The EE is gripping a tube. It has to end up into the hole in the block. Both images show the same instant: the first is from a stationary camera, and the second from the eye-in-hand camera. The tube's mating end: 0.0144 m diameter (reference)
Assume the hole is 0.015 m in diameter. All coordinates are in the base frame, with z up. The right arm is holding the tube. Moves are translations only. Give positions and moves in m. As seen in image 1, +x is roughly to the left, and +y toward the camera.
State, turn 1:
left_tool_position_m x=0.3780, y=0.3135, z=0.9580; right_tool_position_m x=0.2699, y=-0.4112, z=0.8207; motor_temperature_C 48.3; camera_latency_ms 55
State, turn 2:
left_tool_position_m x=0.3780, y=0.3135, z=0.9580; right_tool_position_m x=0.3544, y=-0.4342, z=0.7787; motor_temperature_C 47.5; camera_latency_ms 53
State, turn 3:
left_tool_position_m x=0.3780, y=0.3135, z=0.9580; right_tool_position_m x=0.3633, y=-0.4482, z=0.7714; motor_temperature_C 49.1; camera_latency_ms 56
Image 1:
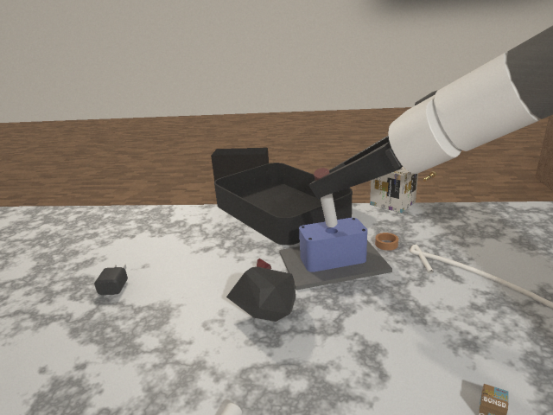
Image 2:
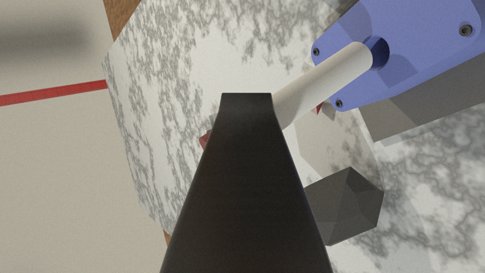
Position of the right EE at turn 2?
x=0.3544, y=-0.4342, z=0.7787

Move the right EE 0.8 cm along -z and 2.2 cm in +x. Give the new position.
x=0.3853, y=-0.4482, z=0.7634
